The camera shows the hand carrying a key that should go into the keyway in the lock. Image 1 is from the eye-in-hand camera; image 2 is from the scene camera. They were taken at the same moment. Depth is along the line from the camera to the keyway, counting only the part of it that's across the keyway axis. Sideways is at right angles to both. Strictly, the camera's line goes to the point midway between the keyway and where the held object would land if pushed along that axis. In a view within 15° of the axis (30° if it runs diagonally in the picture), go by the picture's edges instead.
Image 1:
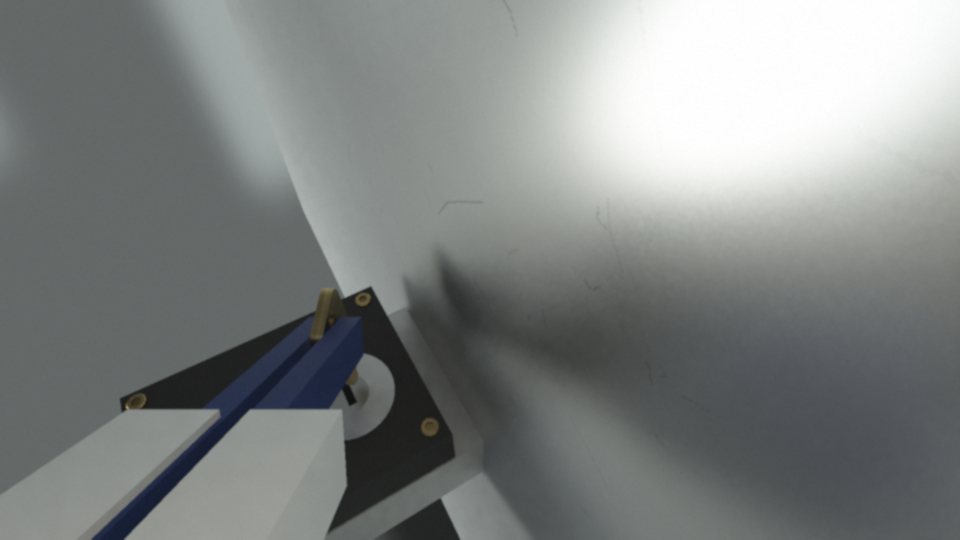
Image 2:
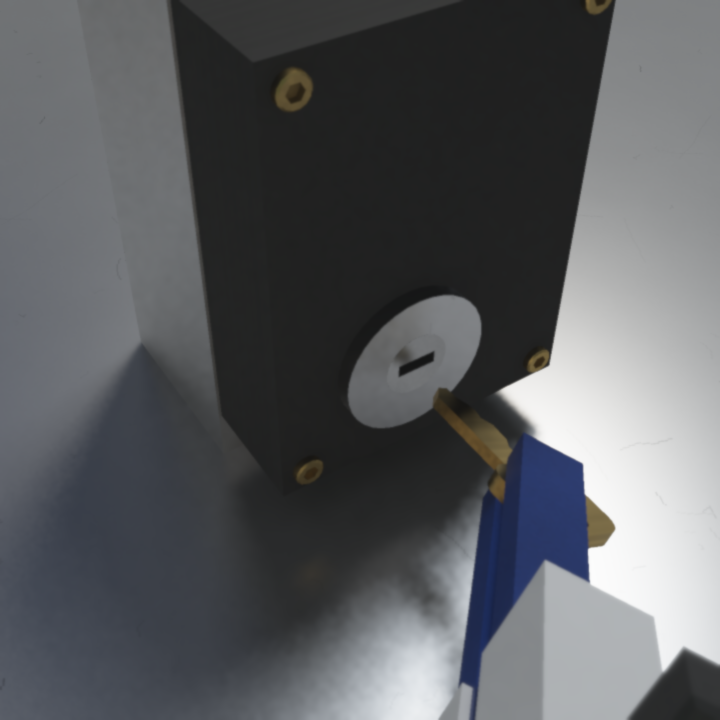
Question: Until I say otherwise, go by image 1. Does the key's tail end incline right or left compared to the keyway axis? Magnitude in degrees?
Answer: 0 deg
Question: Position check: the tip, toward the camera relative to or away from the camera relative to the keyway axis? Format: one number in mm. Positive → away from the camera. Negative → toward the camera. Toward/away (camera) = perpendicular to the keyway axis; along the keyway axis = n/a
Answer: 1.5
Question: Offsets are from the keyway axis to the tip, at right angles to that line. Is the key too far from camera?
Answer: Yes
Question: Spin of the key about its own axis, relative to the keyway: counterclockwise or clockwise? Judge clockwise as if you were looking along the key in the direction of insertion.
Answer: Clockwise
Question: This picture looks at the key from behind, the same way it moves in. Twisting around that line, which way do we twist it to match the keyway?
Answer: Counterclockwise.
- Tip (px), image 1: (354, 377)
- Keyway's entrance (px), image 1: (348, 394)
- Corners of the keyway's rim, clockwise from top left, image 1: (340, 386), (348, 382), (357, 402), (349, 406)
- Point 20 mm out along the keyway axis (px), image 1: (334, 369)
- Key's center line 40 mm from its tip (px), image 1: (324, 316)
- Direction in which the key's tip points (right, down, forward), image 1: [0.00, 0.60, 0.80]
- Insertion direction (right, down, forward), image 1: [0.00, 0.60, 0.80]
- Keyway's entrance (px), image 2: (416, 363)
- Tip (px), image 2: (439, 392)
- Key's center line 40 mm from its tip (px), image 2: (579, 532)
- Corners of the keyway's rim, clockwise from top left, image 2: (398, 366), (434, 350), (433, 361), (398, 377)
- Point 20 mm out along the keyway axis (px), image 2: (480, 427)
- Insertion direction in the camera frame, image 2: [-0.55, -0.58, 0.60]
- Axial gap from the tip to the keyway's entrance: 5.6 mm
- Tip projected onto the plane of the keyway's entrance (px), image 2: (422, 375)
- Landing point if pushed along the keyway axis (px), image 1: (358, 384)
